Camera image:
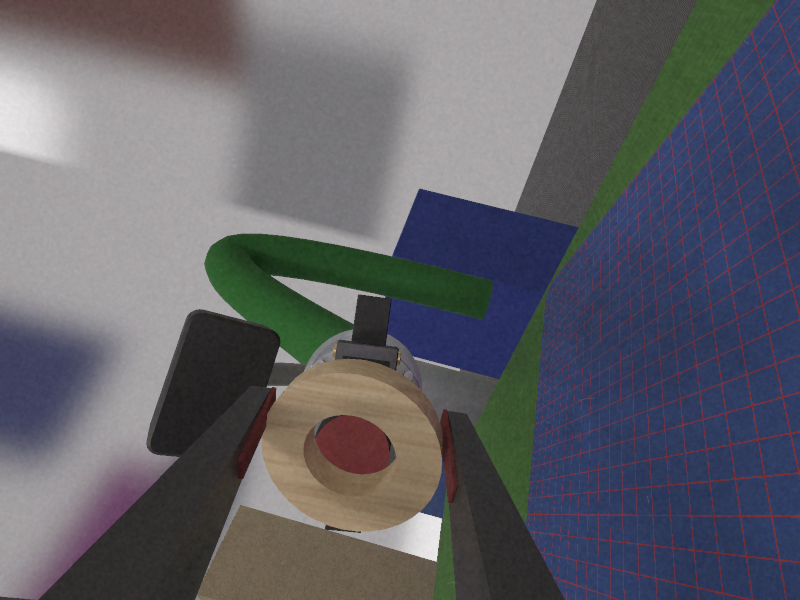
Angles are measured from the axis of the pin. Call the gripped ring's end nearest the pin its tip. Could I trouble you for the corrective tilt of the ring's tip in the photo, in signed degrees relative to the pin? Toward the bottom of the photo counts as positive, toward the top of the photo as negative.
+32°
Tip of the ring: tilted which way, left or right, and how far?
12° to the right
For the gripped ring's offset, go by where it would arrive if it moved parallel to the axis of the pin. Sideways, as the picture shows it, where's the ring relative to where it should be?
Too far right
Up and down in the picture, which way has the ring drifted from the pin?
Up
